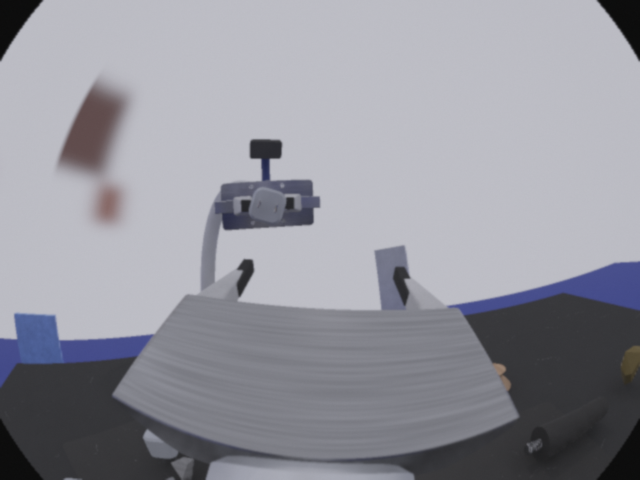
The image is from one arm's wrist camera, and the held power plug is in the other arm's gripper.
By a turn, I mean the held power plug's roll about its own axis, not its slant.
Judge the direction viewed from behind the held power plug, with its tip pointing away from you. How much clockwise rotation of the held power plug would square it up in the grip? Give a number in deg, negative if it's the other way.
19
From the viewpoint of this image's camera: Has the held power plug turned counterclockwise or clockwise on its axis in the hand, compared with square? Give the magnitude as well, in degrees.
19 degrees clockwise
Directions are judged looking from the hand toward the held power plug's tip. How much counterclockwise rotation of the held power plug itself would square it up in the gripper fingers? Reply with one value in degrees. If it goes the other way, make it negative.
-19
